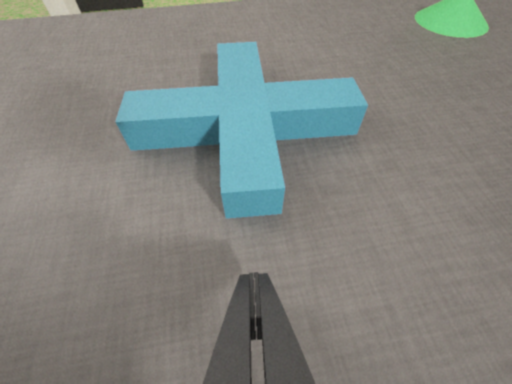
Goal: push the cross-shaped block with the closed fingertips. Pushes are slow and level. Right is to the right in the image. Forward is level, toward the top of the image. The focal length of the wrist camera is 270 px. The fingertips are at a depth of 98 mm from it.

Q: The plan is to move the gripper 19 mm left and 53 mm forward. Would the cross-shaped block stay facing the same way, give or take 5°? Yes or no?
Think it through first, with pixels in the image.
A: The push goes from [254, 281] to [215, 170].
In the image, it goes mostly up.
The center of mass is at [243, 113]. Projected to the push's height, it's at [243, 108].
The push's line passes left of the center of mass.
Pushing up, left of the center of mass, turns it clockwise.
Answer: No

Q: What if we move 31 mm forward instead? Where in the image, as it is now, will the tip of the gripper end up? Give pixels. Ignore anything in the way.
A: [254, 209]
